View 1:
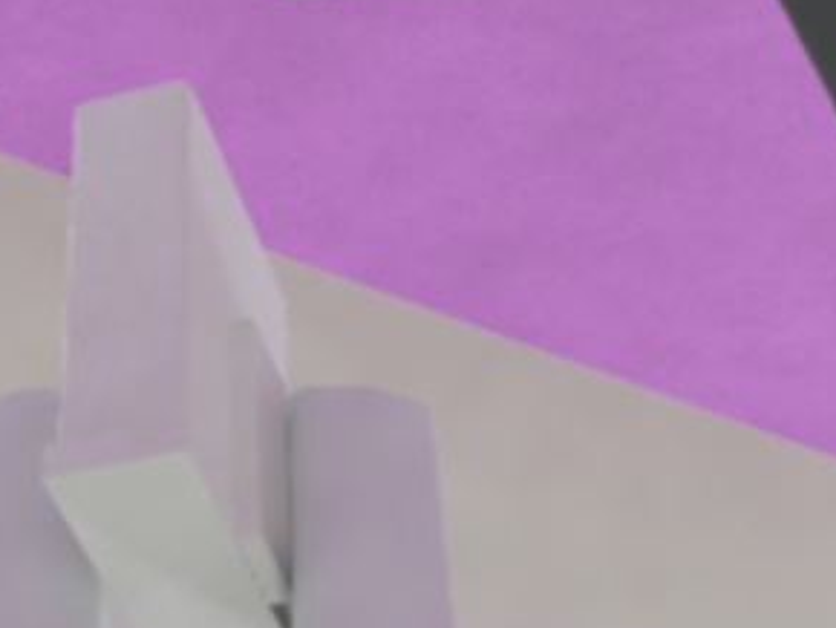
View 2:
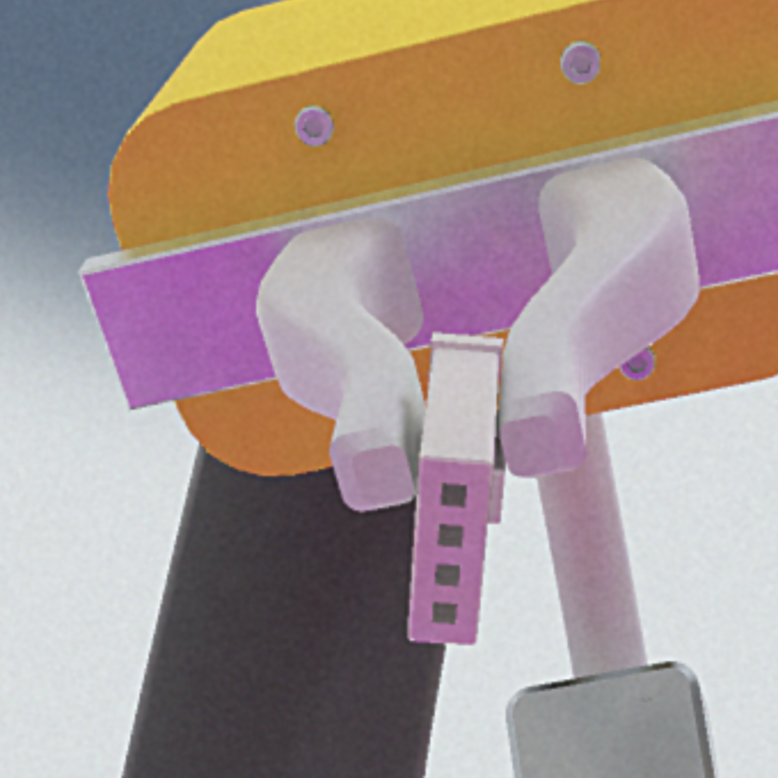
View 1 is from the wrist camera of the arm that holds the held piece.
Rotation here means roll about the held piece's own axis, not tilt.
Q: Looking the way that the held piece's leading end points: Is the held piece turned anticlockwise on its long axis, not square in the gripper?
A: Yes
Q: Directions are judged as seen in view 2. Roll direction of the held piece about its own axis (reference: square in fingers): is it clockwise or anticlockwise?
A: Clockwise
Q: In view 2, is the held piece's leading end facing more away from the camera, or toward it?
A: Toward
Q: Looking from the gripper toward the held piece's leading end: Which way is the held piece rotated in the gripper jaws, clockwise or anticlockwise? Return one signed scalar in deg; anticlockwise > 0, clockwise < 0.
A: 18
